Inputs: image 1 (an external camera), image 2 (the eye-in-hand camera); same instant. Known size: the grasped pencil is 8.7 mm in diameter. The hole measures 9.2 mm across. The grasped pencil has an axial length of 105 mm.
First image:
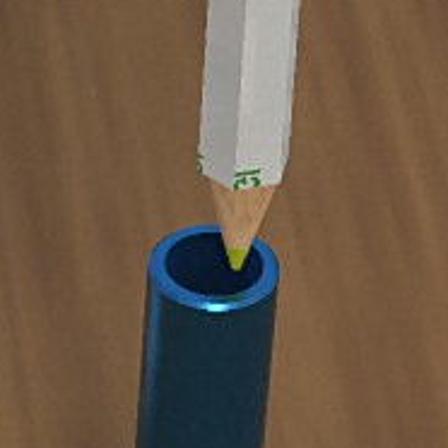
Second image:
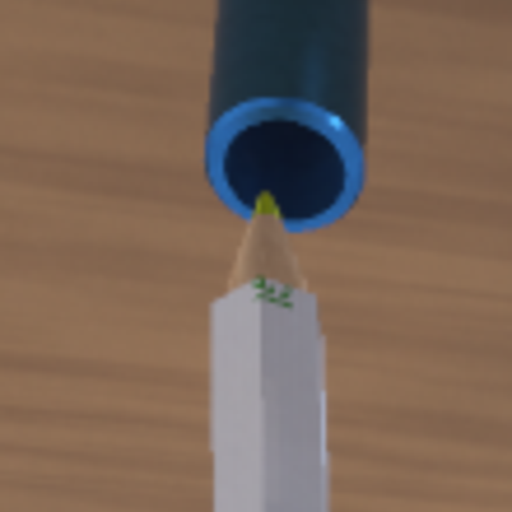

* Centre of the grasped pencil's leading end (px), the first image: [235, 266]
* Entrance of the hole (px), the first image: [214, 264]
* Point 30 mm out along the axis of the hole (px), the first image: [234, 8]
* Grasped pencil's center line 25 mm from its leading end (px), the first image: [251, 43]
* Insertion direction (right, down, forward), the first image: [-0.13, 0.79, 0.59]
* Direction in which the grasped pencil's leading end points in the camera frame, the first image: [-0.11, 0.83, 0.54]
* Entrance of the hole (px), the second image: [284, 172]
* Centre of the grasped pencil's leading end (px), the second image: [265, 196]
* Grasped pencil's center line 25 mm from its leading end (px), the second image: [271, 472]
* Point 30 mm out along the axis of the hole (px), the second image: [265, 509]
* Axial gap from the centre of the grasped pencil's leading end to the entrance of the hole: 0.7 mm
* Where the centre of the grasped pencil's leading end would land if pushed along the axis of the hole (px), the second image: [266, 189]
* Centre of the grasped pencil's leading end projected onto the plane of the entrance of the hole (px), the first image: [235, 272]
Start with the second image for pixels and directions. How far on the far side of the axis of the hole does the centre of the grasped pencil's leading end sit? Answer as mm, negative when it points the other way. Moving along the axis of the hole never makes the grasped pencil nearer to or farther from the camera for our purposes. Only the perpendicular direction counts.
1.8
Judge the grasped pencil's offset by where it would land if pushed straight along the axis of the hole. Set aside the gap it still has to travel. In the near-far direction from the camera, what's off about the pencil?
It's too far from the camera.
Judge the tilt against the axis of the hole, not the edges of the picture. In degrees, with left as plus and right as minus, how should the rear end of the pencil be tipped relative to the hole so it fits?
+4°
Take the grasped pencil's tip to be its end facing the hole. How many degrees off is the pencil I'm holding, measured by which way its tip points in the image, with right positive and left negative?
-4°
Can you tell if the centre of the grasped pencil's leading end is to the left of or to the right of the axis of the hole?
Left
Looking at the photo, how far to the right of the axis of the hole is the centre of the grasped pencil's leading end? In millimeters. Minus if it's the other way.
-1.3
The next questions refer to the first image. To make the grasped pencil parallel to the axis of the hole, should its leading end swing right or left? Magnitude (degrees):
Left, 1°
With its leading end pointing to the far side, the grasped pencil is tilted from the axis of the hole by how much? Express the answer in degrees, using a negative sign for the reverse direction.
-4
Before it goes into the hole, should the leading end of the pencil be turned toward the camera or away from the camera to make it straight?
away
